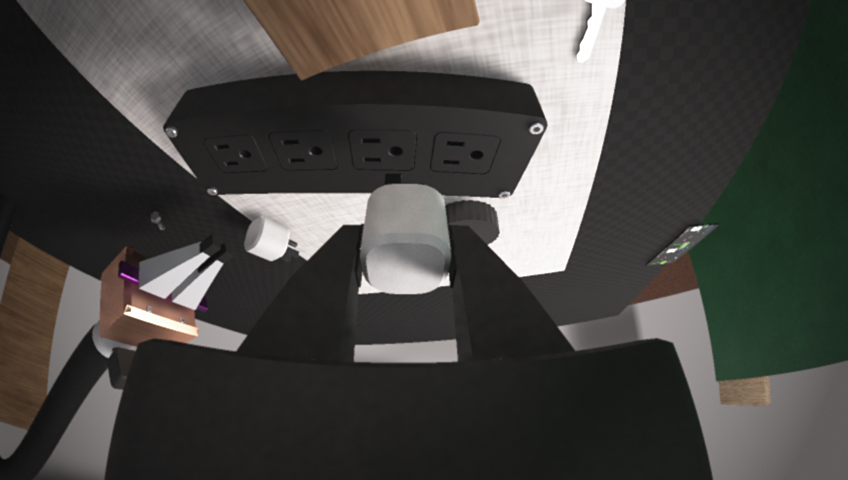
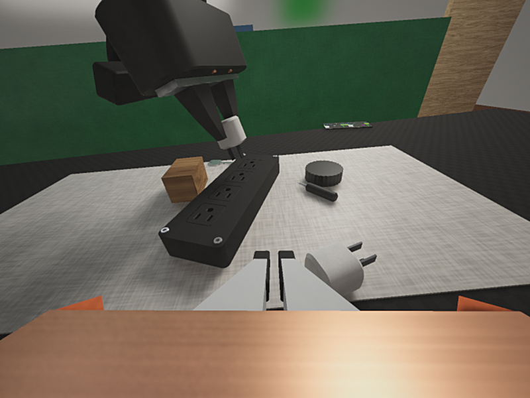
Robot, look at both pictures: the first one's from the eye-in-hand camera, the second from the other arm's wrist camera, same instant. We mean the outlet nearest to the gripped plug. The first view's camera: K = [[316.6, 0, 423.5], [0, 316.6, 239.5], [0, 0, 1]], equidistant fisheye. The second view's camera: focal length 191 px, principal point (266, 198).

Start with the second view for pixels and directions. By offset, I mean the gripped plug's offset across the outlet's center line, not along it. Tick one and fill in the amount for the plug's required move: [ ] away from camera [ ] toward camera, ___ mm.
Toward camera, 10.0 mm
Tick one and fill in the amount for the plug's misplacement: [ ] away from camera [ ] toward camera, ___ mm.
Away from camera, 10.0 mm
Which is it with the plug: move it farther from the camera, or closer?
Move it closer to the camera, 10.0 mm.
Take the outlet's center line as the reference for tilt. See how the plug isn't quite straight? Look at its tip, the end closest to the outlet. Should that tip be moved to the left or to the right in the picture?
Left
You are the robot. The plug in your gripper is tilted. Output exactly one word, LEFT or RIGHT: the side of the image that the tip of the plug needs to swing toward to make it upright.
LEFT
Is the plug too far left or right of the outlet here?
right
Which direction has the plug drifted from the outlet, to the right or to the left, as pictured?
It has drifted to the right.
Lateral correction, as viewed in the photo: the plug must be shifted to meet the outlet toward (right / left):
Left
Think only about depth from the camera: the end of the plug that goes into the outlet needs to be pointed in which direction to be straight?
Away from the camera
